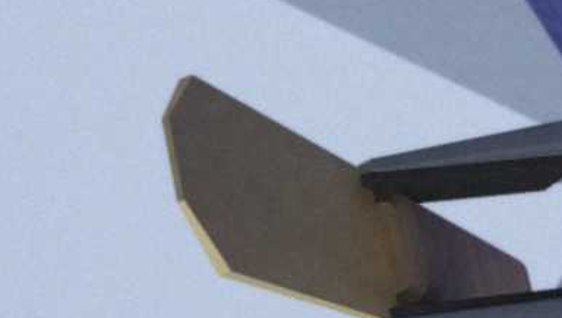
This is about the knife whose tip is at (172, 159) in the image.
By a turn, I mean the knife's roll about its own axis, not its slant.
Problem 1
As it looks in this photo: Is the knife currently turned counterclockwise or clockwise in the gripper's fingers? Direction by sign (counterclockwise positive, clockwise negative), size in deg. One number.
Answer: 5
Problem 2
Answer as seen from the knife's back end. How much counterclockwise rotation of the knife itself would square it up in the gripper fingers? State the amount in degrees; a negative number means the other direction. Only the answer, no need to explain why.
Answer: 5
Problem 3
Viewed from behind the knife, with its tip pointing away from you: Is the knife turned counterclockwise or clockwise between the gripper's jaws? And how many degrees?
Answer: Clockwise, 5°
